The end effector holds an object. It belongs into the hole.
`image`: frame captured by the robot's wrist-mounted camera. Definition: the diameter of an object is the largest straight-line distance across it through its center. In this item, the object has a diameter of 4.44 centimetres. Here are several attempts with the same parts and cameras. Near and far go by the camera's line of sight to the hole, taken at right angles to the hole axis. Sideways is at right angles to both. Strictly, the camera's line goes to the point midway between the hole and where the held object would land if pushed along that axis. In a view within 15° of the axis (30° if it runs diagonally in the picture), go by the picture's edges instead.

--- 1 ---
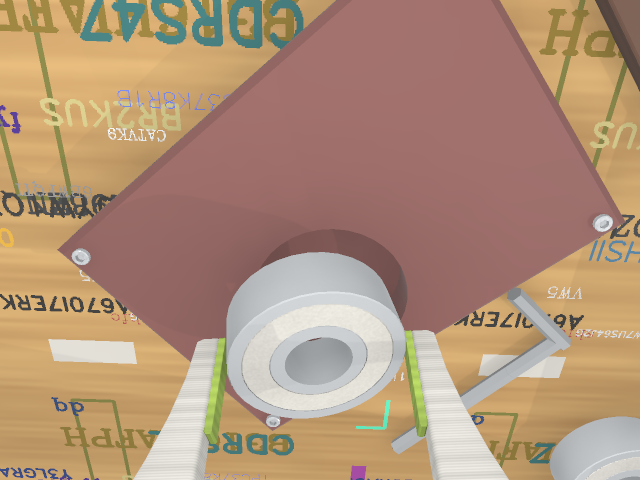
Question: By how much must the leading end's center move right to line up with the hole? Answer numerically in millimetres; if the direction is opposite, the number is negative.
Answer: 6

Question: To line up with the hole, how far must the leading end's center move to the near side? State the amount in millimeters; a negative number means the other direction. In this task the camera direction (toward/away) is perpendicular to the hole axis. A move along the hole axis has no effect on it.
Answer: 0

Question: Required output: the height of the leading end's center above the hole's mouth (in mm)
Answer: 10 mm

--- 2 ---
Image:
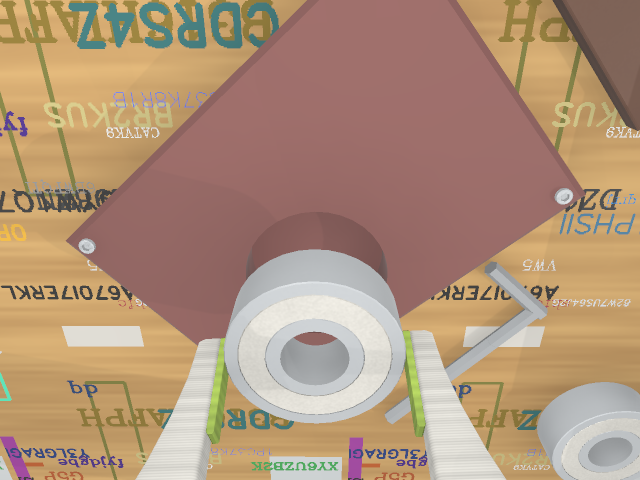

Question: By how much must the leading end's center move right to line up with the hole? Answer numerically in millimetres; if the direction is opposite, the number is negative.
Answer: 0

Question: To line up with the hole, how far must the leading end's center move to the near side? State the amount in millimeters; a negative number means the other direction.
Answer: 0

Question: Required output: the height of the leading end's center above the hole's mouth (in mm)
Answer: 23 mm

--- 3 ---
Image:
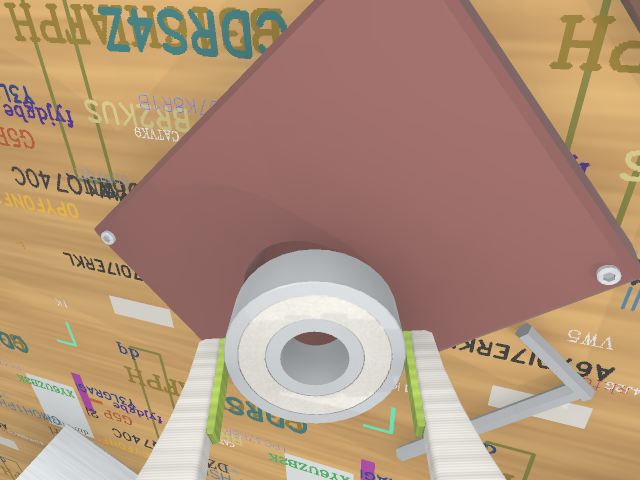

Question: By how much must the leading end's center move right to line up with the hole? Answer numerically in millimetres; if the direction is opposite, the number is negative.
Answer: -3

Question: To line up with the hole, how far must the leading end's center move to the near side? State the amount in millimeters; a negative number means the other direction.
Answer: -5

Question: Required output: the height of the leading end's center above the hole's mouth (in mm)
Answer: 10 mm

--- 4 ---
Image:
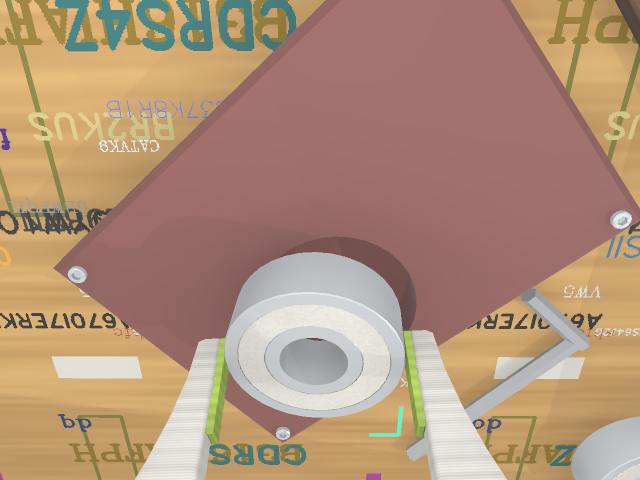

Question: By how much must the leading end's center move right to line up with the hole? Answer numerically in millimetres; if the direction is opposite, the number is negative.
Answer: 5

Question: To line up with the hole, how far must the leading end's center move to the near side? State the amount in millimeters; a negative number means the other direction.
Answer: 0

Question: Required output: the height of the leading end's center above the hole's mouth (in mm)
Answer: 5 mm

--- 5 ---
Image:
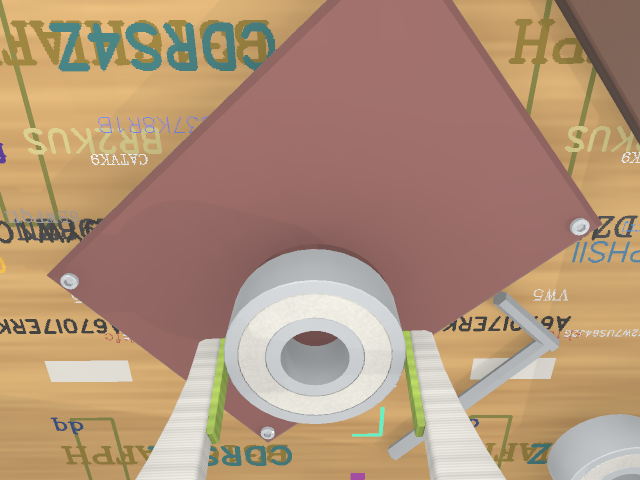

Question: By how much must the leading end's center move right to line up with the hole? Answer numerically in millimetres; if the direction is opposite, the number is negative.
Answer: 0

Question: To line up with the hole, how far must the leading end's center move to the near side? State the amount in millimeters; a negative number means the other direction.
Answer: -4

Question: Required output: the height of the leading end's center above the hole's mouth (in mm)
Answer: 10 mm

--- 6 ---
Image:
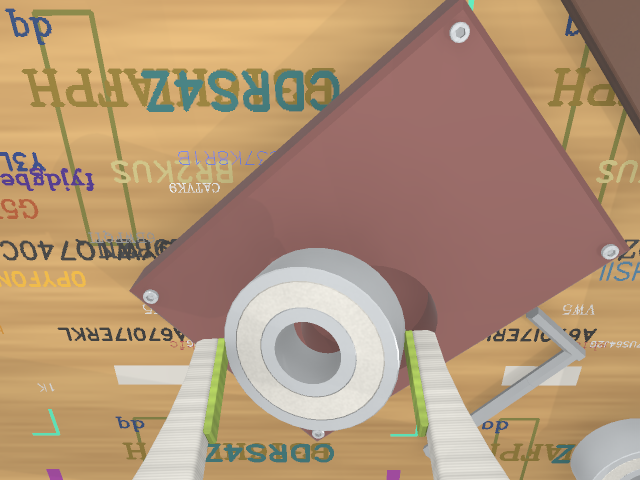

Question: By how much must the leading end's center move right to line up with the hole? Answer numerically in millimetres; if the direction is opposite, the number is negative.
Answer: 14

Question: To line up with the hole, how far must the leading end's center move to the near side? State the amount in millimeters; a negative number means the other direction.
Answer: -17

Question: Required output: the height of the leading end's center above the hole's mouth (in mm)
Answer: 21 mm

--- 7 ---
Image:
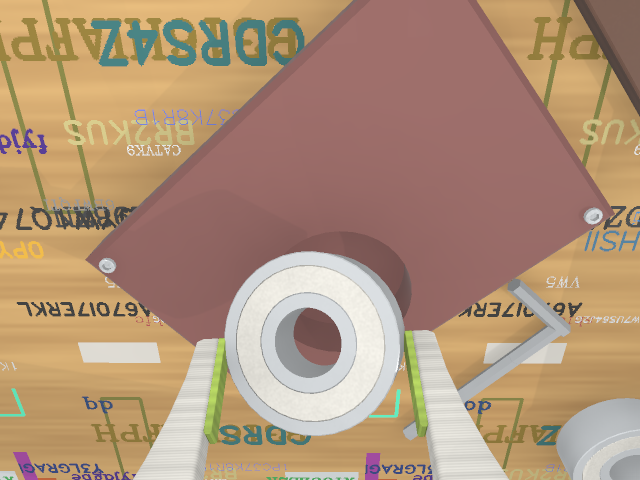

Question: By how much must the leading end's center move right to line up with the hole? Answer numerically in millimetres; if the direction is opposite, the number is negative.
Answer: 5

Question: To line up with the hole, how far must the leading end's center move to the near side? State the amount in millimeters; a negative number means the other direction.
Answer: -1

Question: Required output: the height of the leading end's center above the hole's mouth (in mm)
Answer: 19 mm
